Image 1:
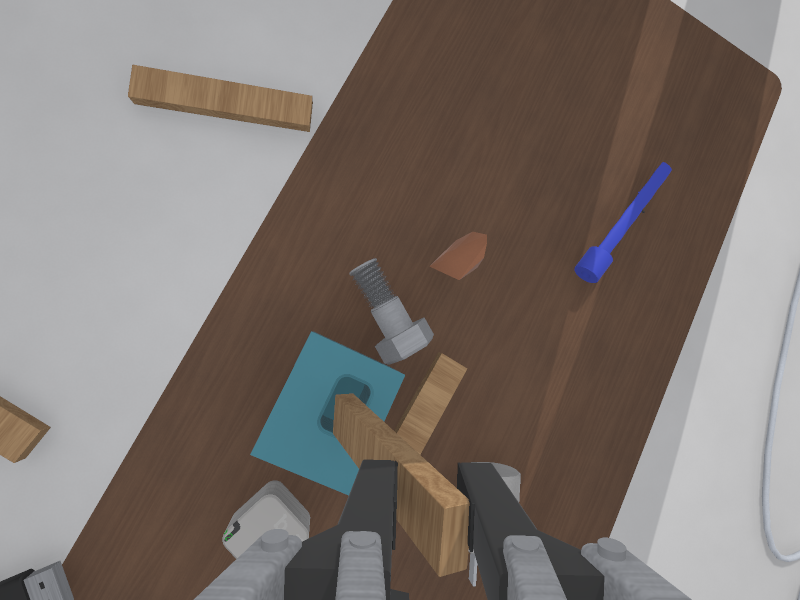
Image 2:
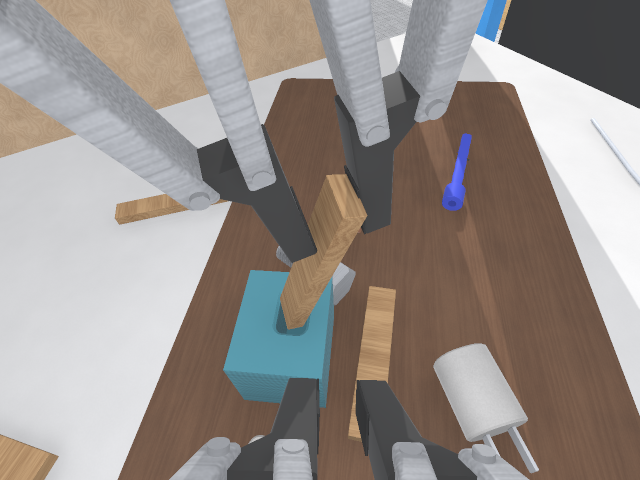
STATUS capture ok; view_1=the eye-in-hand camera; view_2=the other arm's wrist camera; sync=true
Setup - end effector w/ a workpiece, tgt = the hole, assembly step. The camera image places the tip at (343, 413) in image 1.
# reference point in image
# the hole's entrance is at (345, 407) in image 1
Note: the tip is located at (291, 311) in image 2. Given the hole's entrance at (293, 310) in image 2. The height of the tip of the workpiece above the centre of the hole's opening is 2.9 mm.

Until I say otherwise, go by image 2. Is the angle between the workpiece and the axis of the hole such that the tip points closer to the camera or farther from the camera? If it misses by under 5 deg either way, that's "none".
farther
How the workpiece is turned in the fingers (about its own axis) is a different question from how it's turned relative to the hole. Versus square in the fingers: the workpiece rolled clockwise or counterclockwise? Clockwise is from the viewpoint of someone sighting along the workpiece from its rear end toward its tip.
clockwise
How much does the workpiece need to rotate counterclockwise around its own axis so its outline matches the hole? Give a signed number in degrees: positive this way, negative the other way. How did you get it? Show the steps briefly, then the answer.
Across its tip, its midline runs from (283, 313) to (299, 310)
Matched to the hole, that would run from (283, 310) to (299, 313)
So it's rolled about 24° counterclockwise
=> -24
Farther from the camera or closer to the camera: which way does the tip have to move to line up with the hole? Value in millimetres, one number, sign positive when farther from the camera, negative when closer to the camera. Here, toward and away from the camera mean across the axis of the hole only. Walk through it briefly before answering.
Tip at (291, 311), hole at (293, 310)
Gap along the axis ≈ 2.9 mm
Pushed straight in, it lands at (292, 314)
Its miss has a component of 3.9 px closer to the camera
Scale that way ≈ 1.86 px/mm
Offset = 3.9 / 1.86 = 2.1 mm
=> 2.1
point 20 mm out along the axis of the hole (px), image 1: (348, 416)
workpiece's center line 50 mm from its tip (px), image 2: (317, 256)
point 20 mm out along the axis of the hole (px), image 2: (288, 288)
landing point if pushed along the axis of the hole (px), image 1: (343, 412)
